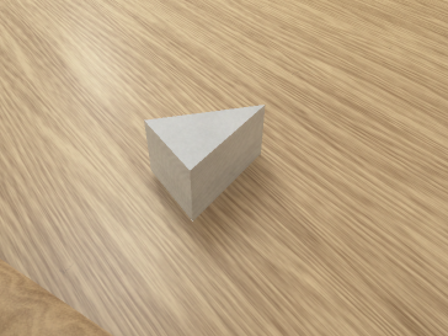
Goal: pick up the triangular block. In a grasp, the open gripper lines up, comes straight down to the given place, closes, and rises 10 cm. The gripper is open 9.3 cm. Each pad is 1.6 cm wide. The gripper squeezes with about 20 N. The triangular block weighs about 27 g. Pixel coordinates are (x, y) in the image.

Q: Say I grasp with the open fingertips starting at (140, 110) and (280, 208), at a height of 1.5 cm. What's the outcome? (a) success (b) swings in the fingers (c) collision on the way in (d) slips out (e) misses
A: a
